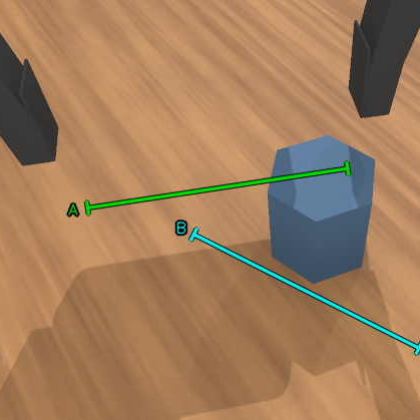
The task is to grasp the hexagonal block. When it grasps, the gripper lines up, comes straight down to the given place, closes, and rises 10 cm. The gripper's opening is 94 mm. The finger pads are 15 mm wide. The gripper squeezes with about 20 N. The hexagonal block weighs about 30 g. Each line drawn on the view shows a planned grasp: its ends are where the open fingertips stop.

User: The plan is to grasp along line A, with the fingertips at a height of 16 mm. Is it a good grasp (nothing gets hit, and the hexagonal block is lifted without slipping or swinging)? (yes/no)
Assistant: no
